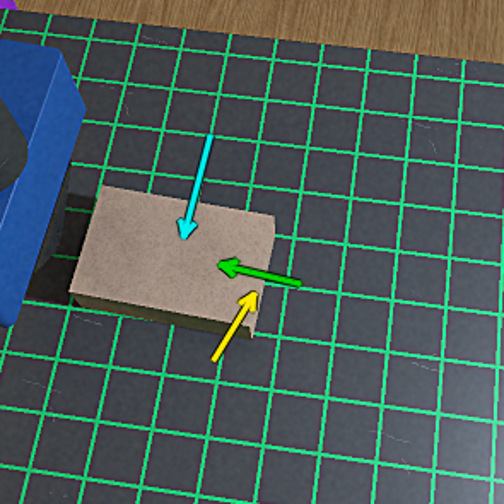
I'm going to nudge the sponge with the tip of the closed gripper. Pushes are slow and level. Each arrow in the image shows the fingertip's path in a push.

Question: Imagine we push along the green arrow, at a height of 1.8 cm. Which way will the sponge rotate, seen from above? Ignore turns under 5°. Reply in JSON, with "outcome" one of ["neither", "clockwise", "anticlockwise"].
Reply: {"outcome": "neither"}
